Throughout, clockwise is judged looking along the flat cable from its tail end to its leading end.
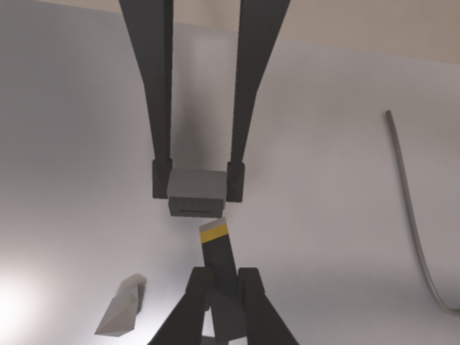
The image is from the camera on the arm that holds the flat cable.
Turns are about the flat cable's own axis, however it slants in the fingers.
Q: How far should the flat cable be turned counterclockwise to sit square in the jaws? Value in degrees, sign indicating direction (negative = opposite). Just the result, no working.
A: -26
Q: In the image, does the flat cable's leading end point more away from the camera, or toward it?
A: away
